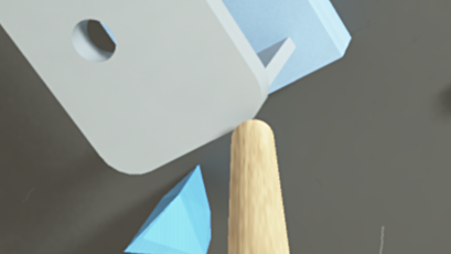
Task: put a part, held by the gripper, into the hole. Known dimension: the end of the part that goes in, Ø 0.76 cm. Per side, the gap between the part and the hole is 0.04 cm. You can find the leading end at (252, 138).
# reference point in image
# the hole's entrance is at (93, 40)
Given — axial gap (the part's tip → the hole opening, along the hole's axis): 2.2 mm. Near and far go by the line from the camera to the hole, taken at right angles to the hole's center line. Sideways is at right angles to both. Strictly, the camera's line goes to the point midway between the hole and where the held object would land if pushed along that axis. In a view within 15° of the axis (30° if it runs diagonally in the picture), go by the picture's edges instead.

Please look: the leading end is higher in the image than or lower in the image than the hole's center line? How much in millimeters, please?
lower, 32.7 mm

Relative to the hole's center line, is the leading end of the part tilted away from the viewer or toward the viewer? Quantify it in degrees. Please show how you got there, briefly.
Leading end at (252, 138)
30 mm back along its center line: (256, 212)
If it were straight, that would be at (194, 231)
The difference has a component of 49.4 px toward the viewer
At about 5.89 px/mm, that's 49.4 / 5.89 = 8.4 mm
Its back end leans asin(8.4 / 30) = 16° that way, so its leading end points away from the viewer
Final answer: away, 16°

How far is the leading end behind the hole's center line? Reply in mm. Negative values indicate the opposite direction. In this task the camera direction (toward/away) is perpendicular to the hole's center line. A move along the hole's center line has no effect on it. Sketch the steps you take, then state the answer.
Leading end at (252, 138), hole at (93, 40)
Gap along the axis ≈ 2.2 mm
Pushed straight in, it lands at (255, 132)
Its miss has a component of 41.1 px toward the viewer
Scale that way ≈ 4.71 px/mm
Offset = 41.1 / 4.71 = 8.7 mm
Final answer: -8.7
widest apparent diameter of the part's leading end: 35 px
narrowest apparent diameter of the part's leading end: 32 px
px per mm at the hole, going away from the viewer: 4.7
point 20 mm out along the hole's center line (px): (29, 81)
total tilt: 18°
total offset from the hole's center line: 33.9 mm
